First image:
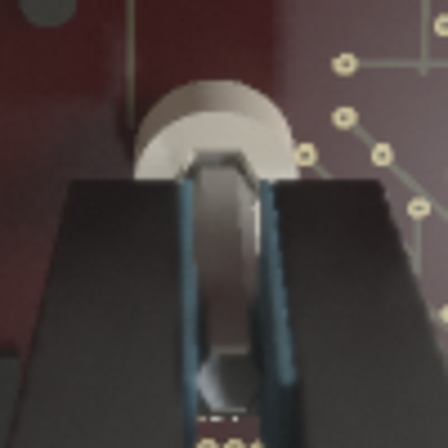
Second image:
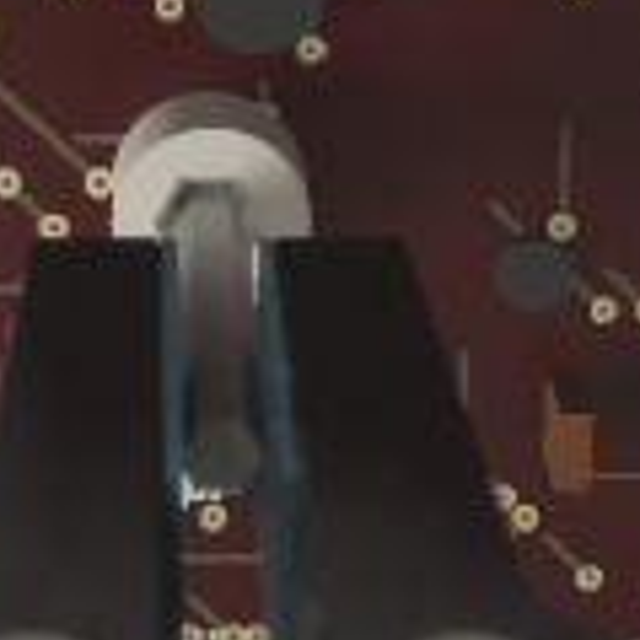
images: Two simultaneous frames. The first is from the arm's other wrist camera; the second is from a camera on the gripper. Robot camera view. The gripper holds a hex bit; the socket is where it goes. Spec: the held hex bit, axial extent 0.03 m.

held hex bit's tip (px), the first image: (218, 193)
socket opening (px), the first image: (216, 188)
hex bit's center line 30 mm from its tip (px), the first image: (229, 378)
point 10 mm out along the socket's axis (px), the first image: (219, 242)
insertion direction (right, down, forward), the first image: [0.00, -0.30, 0.95]
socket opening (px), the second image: (211, 222)
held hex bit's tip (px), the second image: (208, 233)
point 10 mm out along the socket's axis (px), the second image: (214, 286)
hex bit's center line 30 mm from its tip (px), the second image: (221, 454)
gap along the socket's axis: 1.3 mm
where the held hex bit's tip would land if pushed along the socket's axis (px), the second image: (208, 225)
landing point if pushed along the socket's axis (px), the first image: (218, 186)

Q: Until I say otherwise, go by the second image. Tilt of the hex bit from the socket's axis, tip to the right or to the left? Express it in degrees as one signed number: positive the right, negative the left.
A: 0

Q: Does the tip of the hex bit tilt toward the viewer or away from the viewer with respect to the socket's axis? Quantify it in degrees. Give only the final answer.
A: 0 degrees

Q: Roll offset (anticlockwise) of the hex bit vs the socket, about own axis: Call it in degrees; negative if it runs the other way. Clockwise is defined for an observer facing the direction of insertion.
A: 0

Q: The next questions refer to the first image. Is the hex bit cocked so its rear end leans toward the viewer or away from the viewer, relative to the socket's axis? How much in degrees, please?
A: 0 degrees

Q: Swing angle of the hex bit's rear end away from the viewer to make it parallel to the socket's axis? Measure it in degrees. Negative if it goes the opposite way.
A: 0
